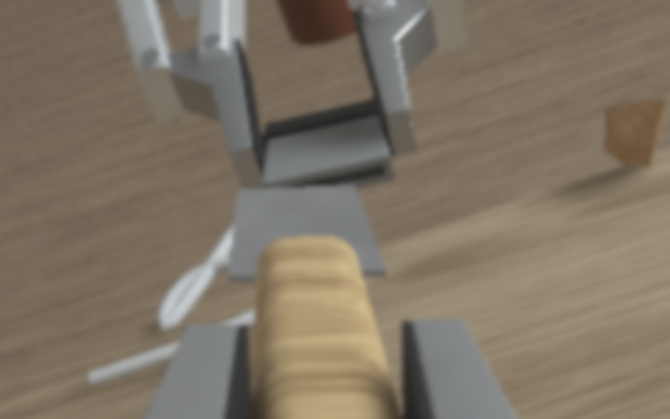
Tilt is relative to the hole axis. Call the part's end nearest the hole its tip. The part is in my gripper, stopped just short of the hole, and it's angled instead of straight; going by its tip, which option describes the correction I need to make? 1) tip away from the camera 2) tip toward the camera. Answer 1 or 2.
2
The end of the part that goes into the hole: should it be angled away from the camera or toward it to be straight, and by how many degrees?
Toward the camera, 4.4°
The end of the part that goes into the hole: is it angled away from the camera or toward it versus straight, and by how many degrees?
Away from the camera, 4.4°
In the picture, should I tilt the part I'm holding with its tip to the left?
No
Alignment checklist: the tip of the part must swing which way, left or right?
right
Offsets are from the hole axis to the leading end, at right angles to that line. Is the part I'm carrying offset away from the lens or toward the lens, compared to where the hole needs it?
It's offset toward the lens.
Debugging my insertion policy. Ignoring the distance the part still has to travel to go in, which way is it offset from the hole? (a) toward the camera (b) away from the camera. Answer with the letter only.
a
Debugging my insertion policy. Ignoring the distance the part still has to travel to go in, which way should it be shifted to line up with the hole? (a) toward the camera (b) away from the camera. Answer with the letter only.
b
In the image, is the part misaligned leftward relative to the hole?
Yes
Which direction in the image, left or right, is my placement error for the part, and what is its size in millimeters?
Left, 6.4 mm
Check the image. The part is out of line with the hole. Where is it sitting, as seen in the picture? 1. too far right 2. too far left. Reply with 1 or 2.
2
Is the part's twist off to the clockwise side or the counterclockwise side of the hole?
clockwise
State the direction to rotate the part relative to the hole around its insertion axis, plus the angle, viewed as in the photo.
counterclockwise, 11.4°
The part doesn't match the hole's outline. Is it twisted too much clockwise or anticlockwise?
clockwise
